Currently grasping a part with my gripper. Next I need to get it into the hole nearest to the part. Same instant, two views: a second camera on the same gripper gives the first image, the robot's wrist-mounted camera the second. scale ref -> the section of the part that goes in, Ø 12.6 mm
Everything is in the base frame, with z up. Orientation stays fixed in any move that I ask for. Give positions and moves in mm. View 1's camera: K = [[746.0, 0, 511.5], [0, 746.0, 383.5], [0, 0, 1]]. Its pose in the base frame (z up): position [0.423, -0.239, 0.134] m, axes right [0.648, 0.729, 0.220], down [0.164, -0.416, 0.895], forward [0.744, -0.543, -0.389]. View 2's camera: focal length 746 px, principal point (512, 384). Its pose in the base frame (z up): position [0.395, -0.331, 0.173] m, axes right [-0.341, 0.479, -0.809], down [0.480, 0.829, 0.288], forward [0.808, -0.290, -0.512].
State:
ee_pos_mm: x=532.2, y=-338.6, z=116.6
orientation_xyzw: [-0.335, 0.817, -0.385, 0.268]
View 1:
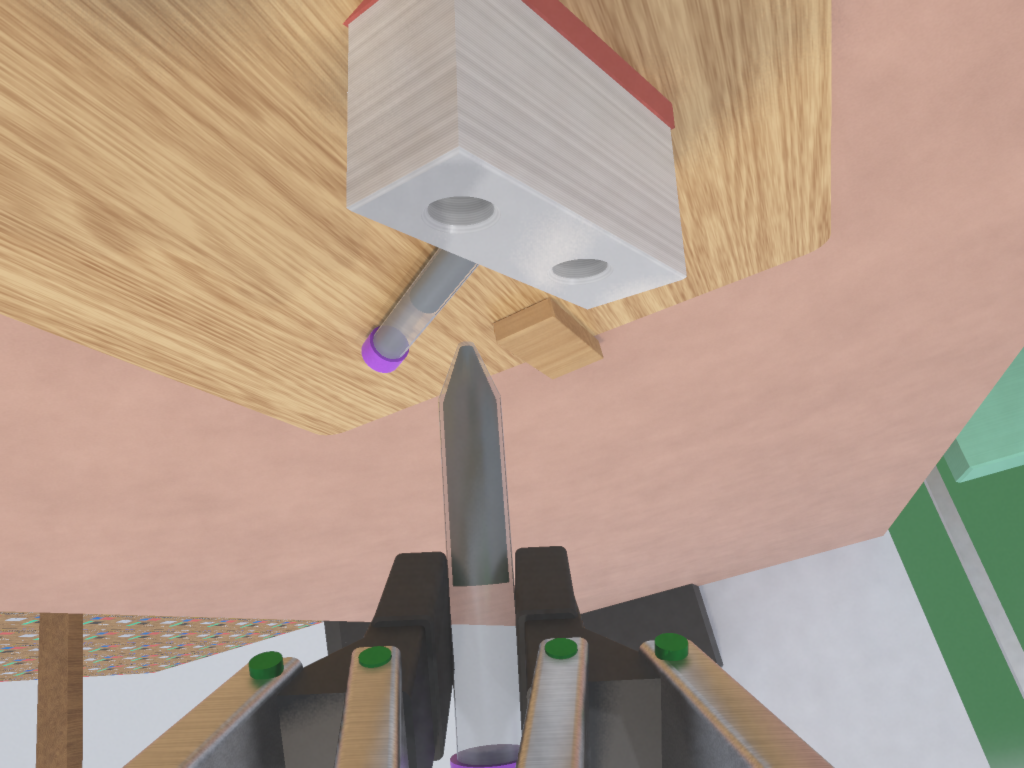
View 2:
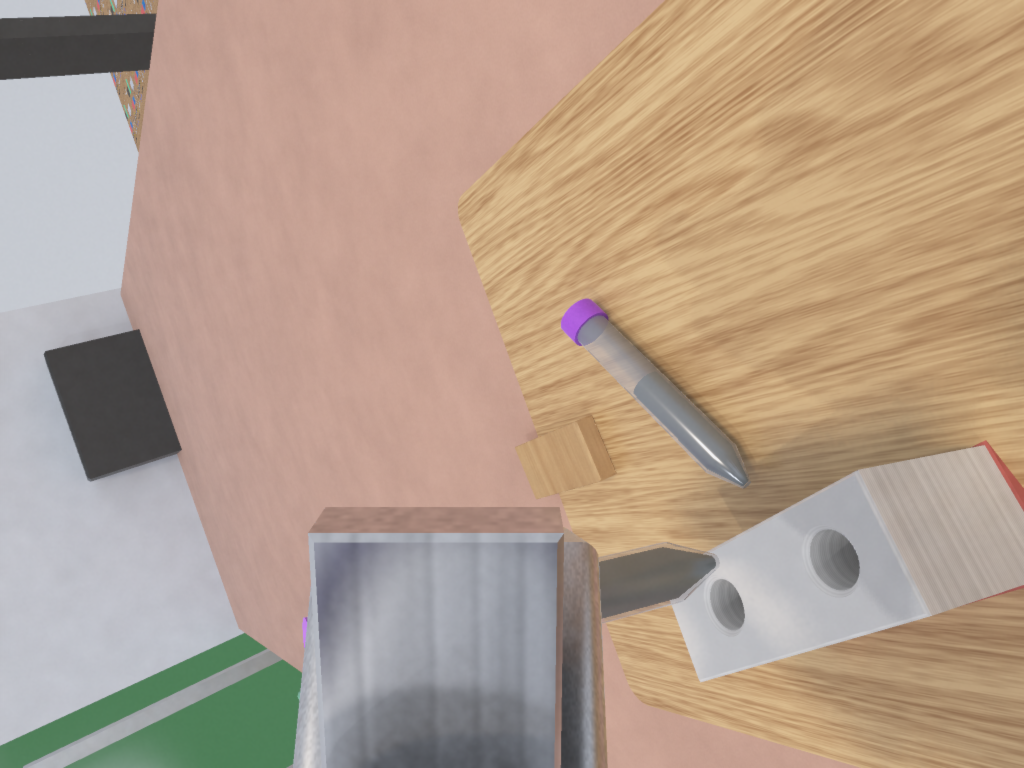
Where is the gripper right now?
x=532.2, y=-338.6, z=116.6
